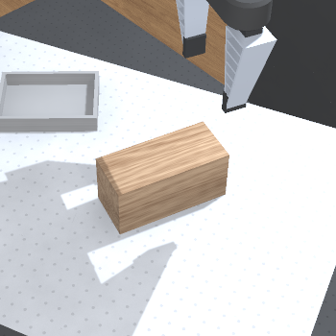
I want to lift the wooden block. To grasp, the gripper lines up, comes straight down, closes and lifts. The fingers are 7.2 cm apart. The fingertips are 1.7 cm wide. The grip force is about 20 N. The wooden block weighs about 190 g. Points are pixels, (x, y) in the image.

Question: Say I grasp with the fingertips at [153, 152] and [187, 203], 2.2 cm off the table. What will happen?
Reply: It's held firmly, and lifts cleanly.
